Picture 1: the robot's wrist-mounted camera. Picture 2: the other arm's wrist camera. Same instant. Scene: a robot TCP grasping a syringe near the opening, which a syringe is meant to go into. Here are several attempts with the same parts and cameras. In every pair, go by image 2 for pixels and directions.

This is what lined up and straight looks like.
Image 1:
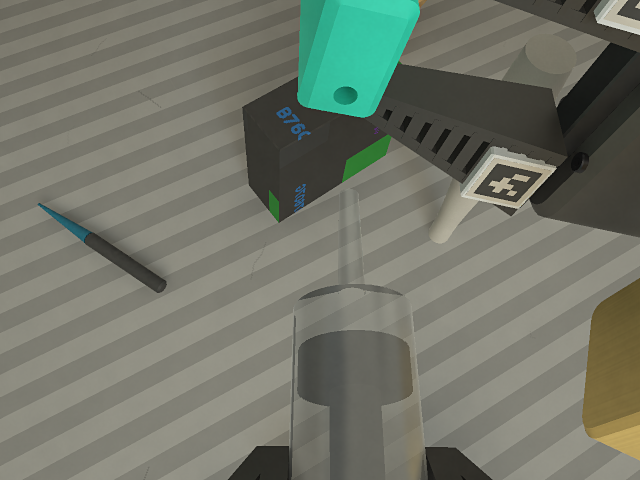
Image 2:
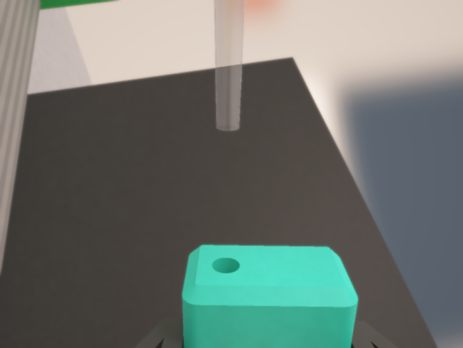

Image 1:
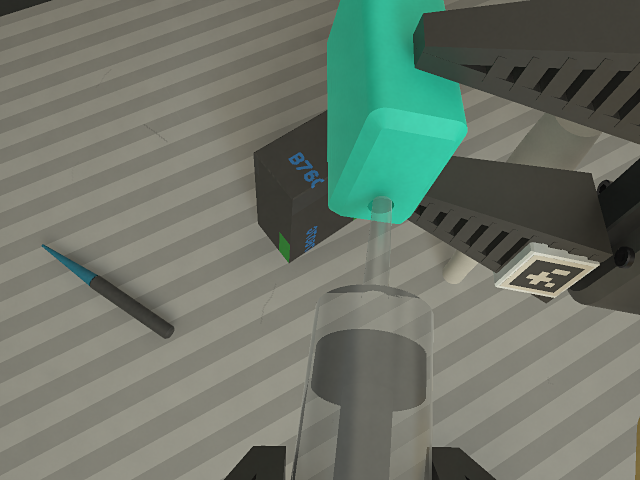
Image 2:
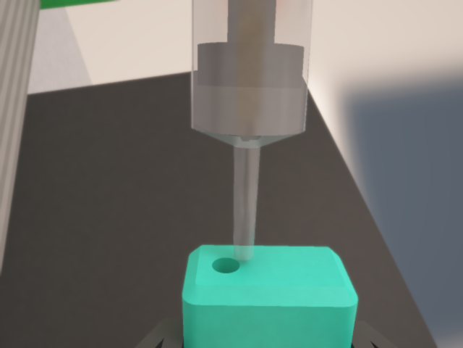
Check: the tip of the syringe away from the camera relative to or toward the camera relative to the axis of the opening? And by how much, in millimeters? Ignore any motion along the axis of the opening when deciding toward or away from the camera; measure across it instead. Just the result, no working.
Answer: Away, 1 mm
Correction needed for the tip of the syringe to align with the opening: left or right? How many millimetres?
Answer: Left, 3 mm
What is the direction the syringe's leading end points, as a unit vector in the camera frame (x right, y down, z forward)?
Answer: [-0.03, 0.97, 0.23]
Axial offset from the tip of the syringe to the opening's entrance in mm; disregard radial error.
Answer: 1 mm

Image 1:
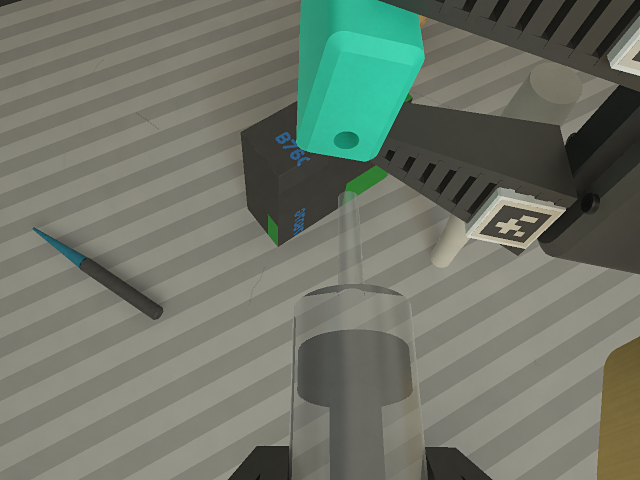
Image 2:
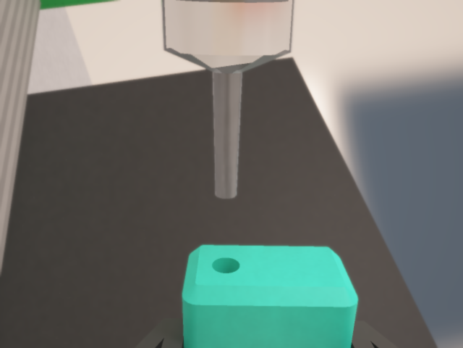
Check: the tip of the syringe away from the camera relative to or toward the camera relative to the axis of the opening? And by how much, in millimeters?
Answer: 0 mm
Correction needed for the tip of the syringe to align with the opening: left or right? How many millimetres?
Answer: 0 mm
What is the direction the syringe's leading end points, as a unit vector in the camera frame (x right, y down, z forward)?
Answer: [-0.02, 0.94, 0.35]
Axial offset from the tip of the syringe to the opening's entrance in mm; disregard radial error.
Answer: 13 mm
